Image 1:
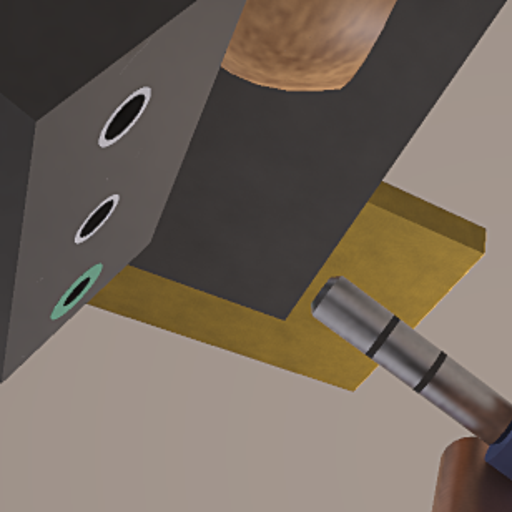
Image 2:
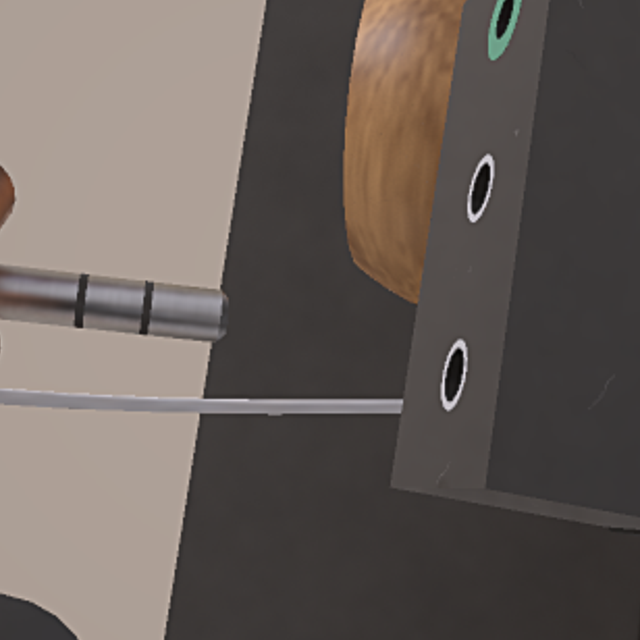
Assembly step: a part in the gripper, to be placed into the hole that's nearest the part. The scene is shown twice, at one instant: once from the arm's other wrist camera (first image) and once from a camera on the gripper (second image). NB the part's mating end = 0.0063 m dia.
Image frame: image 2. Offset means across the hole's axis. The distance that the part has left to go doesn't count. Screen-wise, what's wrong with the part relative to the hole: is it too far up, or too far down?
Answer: It's too far up on the screen.

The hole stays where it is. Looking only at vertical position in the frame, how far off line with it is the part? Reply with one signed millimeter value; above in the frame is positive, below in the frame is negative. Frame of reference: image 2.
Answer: +1.3 mm
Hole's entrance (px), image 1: [124, 117]
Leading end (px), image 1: [321, 291]
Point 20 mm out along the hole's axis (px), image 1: [266, 235]
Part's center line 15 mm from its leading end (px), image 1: [417, 362]
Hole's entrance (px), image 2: [454, 374]
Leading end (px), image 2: [226, 317]
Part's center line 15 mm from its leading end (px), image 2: [99, 302]
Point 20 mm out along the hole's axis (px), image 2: [297, 343]
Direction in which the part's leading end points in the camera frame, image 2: [0.98, 0.12, 0.16]
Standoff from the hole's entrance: 29.1 mm
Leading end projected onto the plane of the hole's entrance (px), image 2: [456, 364]
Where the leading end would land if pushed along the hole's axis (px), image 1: [122, 124]

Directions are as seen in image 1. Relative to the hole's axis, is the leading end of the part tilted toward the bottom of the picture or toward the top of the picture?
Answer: Down

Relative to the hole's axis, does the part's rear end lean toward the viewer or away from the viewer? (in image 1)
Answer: Toward
